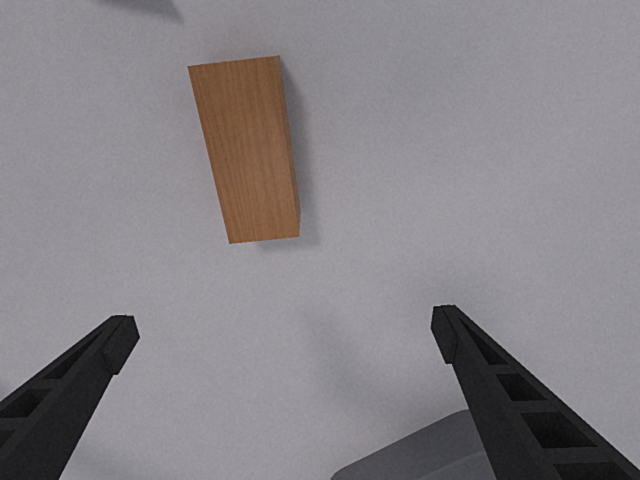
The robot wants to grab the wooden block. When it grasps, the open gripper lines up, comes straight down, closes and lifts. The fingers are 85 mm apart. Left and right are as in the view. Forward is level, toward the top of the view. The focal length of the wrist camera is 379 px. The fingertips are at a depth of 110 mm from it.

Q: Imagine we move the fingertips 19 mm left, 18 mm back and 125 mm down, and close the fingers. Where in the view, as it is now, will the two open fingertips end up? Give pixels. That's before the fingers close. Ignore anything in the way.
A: (197, 214) and (337, 210)

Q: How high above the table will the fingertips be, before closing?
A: 19 mm

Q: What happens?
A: It's held firmly, and lifts cleanly.

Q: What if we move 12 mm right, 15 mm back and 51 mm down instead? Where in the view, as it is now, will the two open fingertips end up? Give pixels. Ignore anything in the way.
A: (222, 275) and (420, 269)

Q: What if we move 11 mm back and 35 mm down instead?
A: (180, 288) and (402, 282)

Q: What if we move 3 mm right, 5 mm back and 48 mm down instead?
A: (195, 258) and (403, 251)

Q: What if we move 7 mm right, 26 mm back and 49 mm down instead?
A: (213, 299) and (407, 293)
